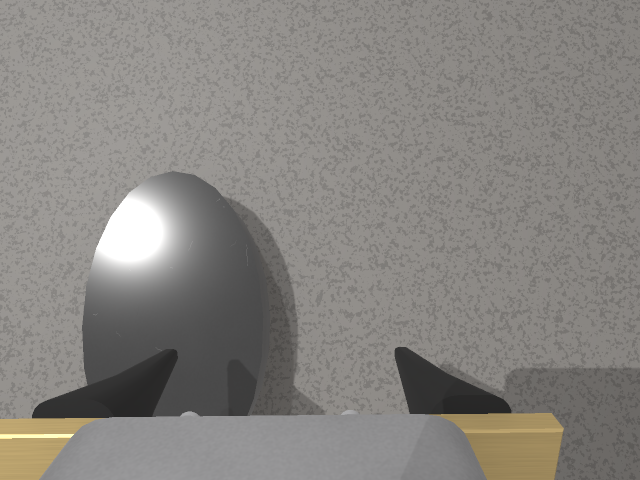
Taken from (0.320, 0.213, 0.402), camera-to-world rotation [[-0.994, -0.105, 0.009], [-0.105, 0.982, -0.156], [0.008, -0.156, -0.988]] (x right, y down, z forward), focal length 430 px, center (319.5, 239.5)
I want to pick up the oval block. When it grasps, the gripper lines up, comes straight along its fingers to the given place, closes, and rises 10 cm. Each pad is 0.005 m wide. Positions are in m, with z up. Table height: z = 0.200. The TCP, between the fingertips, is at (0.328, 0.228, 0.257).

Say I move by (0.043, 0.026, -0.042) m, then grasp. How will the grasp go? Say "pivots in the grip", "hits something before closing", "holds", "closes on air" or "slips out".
holds

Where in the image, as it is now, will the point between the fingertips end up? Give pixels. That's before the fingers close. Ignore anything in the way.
(182, 396)

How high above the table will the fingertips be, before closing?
0.015 m
